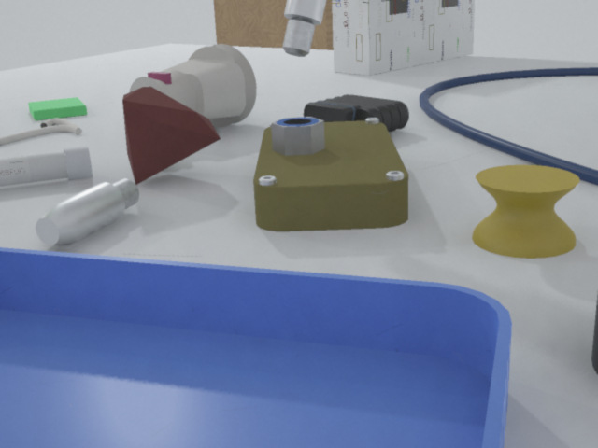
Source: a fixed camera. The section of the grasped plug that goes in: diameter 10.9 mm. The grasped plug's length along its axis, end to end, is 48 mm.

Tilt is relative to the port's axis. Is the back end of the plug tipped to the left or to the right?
right

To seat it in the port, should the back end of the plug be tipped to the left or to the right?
left

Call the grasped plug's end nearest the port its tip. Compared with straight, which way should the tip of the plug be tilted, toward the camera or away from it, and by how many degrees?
Away from the camera, 15°
